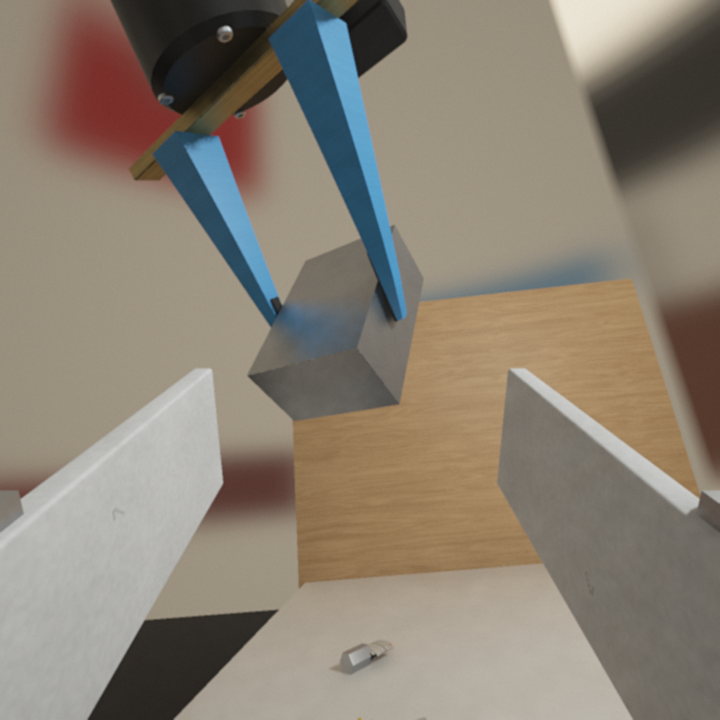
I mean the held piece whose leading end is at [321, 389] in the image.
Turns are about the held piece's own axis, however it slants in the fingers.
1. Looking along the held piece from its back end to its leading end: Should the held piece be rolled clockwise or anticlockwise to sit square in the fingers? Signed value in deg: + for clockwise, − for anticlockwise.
+5
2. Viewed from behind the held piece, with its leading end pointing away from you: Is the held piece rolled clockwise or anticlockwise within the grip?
anticlockwise
